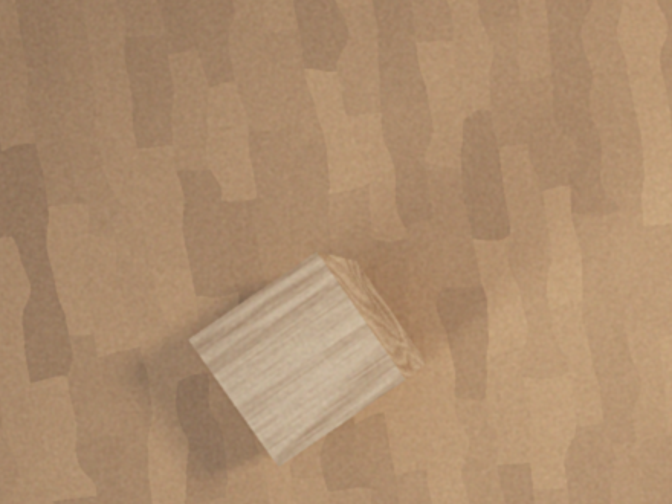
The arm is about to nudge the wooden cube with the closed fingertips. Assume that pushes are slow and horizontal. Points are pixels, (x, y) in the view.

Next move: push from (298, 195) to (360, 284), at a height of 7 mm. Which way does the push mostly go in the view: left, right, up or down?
down

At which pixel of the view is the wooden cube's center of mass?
(321, 352)

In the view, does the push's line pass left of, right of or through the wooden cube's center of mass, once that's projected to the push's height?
Right of it

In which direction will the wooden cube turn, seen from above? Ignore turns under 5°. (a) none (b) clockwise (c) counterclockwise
b
